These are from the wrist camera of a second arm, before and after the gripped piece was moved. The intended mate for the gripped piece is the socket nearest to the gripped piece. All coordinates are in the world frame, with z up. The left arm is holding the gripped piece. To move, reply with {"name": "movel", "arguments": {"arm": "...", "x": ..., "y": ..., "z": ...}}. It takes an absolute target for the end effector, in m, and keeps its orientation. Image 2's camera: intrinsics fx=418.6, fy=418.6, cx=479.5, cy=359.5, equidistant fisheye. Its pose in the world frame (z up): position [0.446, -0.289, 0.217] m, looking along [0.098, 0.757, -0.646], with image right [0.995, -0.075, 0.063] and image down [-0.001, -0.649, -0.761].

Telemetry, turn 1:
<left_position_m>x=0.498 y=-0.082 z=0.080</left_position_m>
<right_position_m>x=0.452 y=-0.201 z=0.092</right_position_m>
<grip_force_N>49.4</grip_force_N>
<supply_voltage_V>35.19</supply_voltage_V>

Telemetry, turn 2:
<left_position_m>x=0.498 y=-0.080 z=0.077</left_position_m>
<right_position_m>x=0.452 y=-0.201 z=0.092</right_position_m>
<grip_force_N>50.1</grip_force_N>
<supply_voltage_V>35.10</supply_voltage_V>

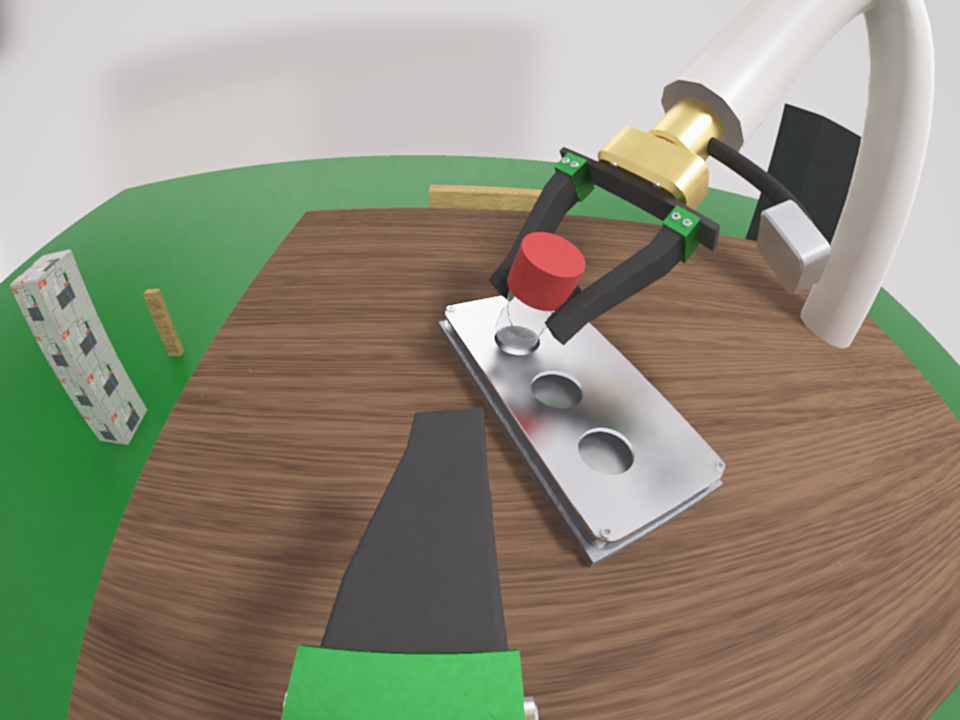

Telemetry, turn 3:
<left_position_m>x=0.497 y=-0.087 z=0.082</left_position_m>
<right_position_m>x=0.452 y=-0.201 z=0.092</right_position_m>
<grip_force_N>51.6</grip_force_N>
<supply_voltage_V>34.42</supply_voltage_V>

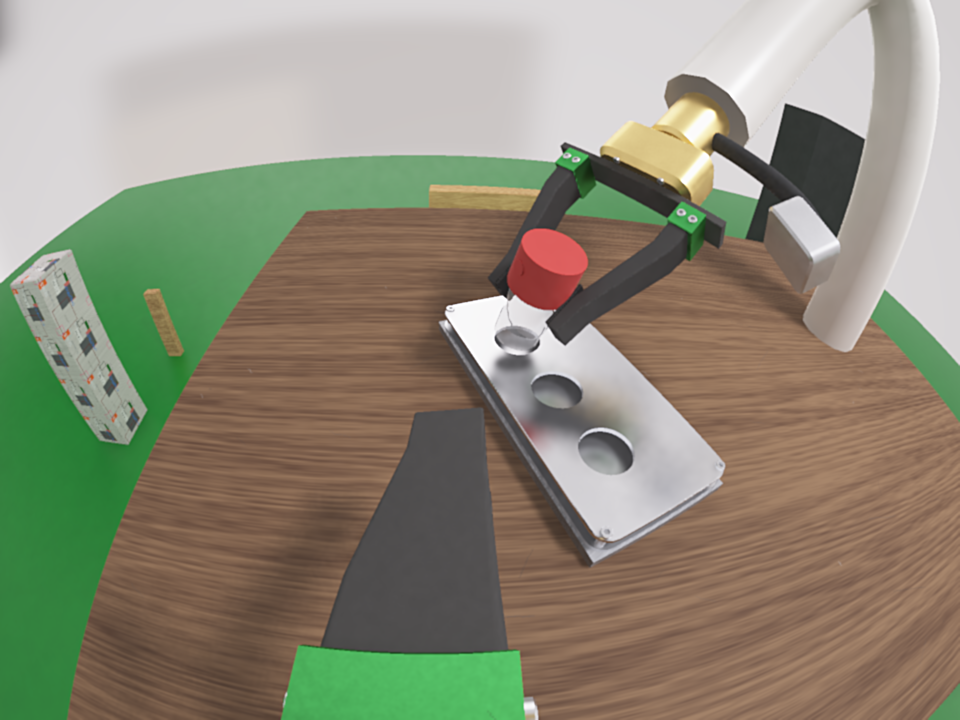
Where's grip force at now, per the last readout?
51.6 N
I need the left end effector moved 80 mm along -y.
{"name": "movel", "arguments": {"arm": "left", "x": 0.497, "y": -0.167, "z": 0.082}}
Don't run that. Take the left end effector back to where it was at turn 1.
{"name": "movel", "arguments": {"arm": "left", "x": 0.498, "y": -0.082, "z": 0.080}}
